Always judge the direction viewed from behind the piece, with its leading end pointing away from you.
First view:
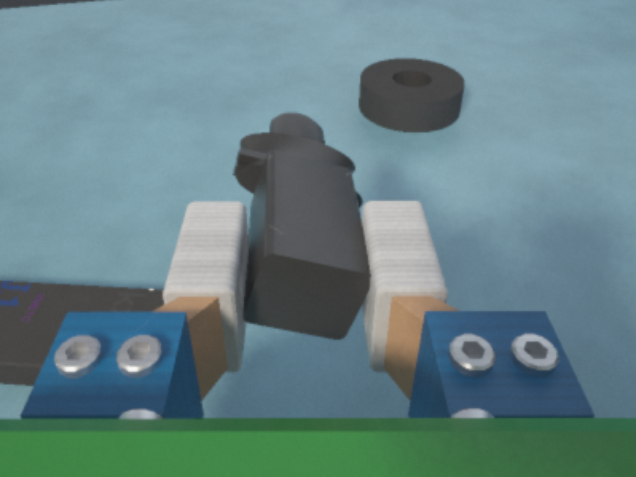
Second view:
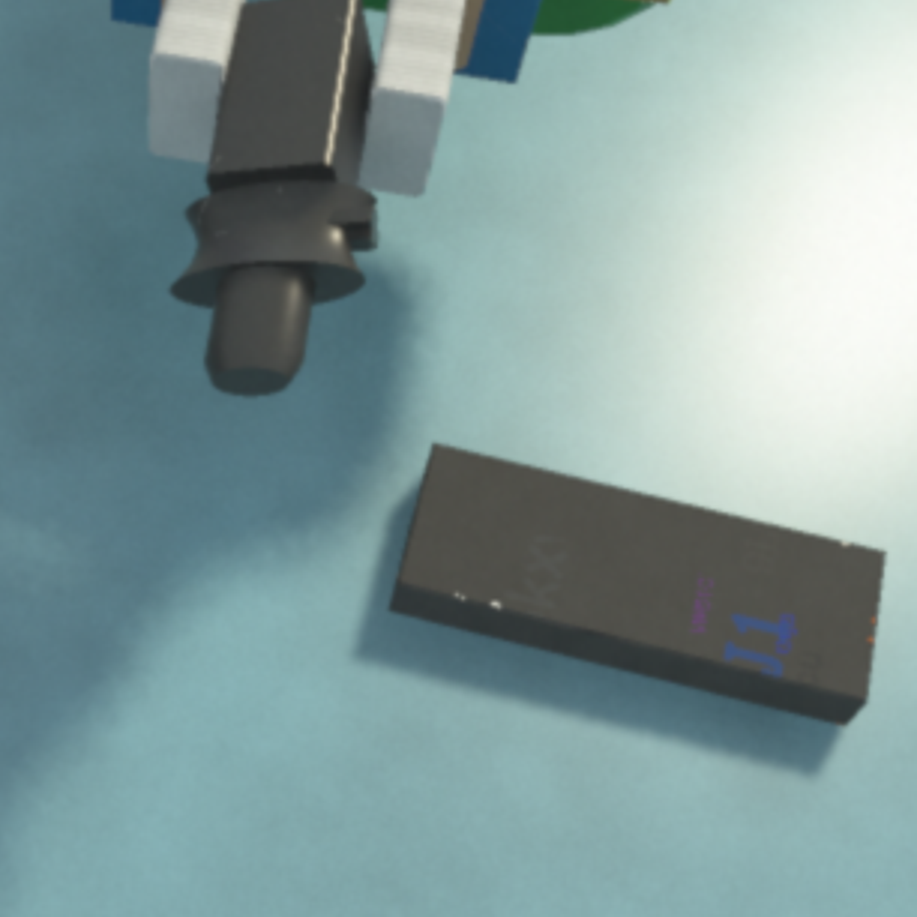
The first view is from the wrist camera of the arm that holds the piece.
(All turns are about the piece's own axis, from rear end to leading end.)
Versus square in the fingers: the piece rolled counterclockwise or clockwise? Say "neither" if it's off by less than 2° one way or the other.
Clockwise
